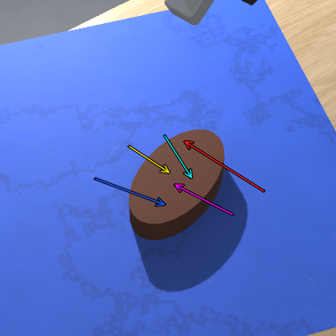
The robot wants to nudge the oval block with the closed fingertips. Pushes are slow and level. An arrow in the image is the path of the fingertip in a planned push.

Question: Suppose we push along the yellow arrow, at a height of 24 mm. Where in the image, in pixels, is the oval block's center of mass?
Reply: [177, 183]

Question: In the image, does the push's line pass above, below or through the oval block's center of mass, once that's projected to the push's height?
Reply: Through it

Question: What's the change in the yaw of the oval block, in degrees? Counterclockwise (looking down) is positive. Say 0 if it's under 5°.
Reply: 0
